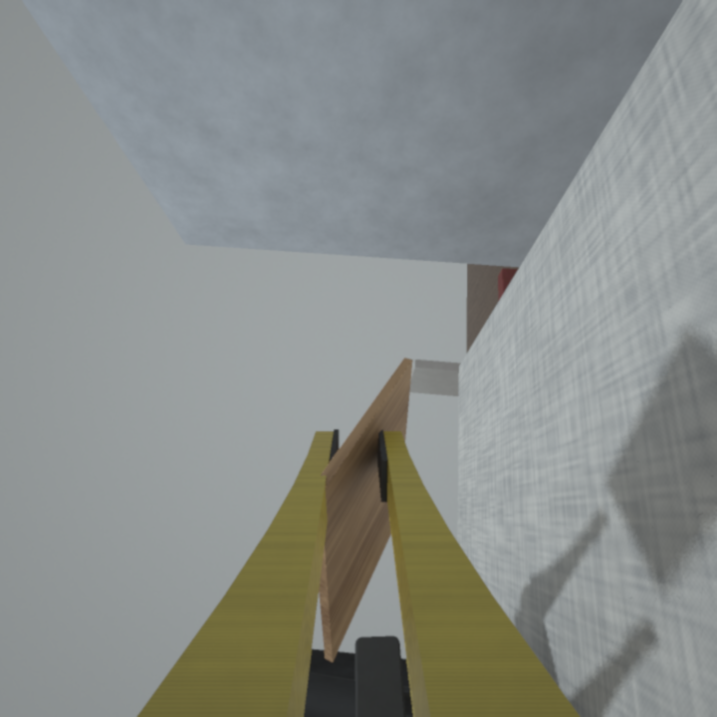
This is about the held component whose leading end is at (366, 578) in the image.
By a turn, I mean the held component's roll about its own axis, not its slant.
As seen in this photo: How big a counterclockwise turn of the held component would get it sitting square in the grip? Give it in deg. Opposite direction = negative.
25.6
